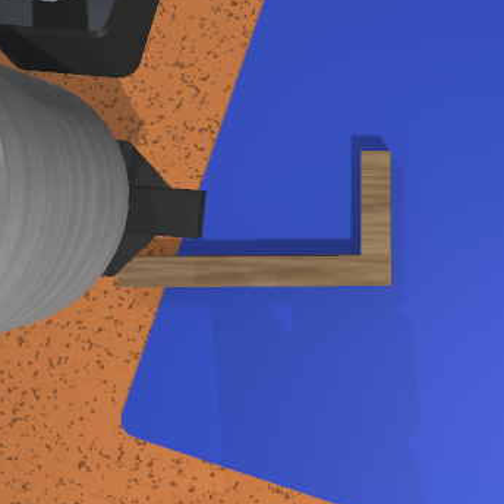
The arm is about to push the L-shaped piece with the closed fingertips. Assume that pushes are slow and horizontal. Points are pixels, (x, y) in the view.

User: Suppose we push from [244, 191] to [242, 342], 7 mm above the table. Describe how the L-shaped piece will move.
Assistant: It slides, and turns counterclockwise by about 35° (seen from above).
